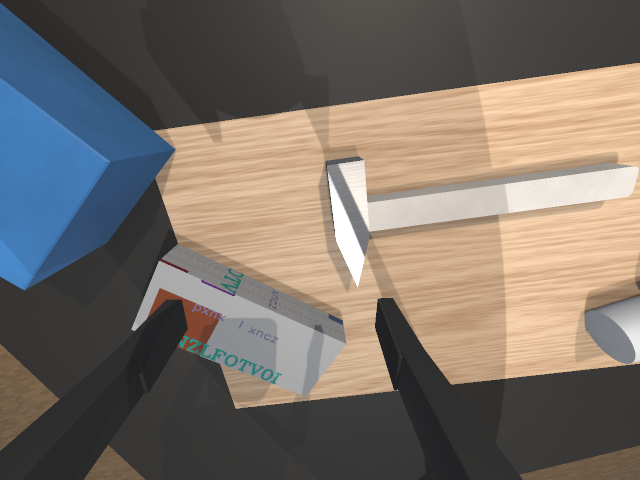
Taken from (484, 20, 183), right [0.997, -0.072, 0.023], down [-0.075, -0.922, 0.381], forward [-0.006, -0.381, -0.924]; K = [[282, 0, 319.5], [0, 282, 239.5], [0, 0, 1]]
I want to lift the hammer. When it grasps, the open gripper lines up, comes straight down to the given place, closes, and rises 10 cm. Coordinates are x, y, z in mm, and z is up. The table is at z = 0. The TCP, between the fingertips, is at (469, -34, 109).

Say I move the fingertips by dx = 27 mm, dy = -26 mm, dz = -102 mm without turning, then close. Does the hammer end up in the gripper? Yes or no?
Yes

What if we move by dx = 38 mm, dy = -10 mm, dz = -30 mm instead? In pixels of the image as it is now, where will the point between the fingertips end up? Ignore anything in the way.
(380, 282)

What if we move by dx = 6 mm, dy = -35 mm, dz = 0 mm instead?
(310, 390)

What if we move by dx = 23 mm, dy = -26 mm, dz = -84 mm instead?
(336, 262)

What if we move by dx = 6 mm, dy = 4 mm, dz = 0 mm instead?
(297, 301)
